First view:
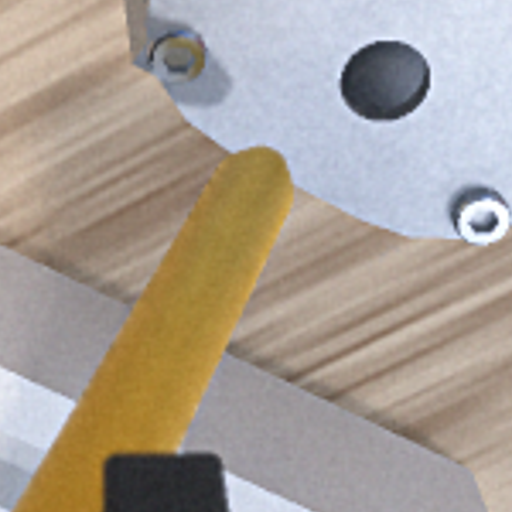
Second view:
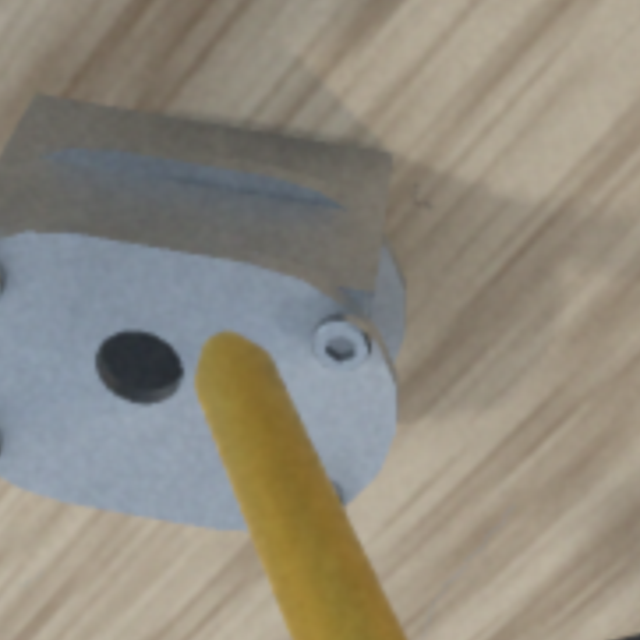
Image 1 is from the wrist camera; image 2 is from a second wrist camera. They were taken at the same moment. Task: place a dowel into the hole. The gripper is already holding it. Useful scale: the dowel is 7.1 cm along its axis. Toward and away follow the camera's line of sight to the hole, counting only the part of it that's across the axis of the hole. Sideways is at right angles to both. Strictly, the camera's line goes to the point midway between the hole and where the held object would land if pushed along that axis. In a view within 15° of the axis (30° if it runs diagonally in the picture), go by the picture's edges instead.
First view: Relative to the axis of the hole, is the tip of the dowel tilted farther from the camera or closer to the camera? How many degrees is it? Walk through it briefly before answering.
Tip at (263, 168)
30 mm back along its center line: (156, 369)
If it were straight, that would be at (333, 421)
The difference has a component of 82.3 px closer to the camera
At about 14.07 px/mm, that's 82.3 / 14.07 = 5.8 mm
Its tail end leans asin(5.8 / 30) = 11° that way, so its tip points farther from the camera
So: 11° farther

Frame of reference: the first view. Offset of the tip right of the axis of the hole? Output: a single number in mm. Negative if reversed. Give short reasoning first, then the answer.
Tip at (263, 168), hole at (385, 81)
Gap along the axis ≈ 7.7 mm
Pushed straight in, it lands at (251, 120)
Its miss has a component of 139.6 px left
Scale that way ≈ 12.37 px/mm
Offset = 139.6 / 12.37 = 11.3 mm
So: -11.3

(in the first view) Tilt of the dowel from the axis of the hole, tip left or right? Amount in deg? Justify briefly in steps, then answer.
Tip at (263, 168)
30 mm back along its center line: (156, 369)
If it were straight, that would be at (333, 421)
The difference has a component of 147.9 px left
At about 16.67 px/mm, that's 147.9 / 16.67 = 8.9 mm
Its tail end leans asin(8.9 / 30) = 17° that way, so its tip points right
So: 17° right

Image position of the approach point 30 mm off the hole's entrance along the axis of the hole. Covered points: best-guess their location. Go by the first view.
(484, 294)

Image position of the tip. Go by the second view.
(225, 353)

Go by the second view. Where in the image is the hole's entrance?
(139, 367)

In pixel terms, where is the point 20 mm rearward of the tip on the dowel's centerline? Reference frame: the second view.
(290, 506)

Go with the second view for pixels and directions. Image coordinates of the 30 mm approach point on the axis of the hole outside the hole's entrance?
(59, 622)

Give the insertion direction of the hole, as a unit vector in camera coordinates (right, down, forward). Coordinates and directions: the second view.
[-0.02, -0.44, 0.90]

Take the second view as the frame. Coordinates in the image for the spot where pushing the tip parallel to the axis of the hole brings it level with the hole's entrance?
(239, 297)
